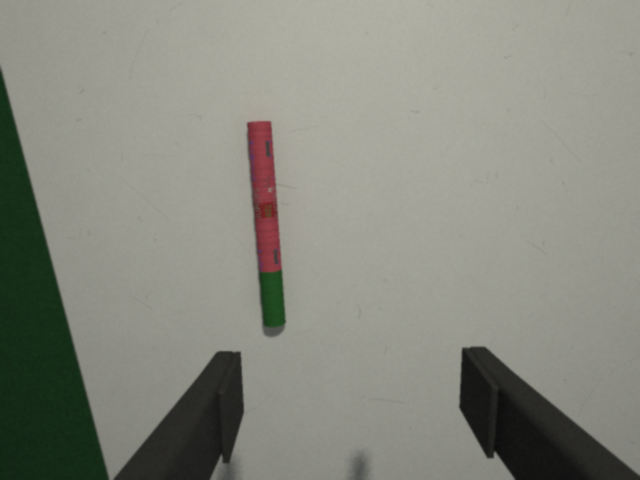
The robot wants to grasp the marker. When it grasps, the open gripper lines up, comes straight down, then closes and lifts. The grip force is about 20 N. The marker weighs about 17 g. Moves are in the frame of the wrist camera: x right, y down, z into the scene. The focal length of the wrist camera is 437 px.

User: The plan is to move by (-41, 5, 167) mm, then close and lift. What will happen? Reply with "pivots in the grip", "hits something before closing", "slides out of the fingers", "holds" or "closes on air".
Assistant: holds

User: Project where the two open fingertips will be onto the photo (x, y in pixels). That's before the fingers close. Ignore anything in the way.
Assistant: (227, 314) and (330, 312)

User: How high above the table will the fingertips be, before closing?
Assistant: 3 mm

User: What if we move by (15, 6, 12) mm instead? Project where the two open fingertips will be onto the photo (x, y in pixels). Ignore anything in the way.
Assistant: (289, 388) and (491, 384)

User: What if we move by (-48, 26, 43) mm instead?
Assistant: (150, 410) and (319, 407)
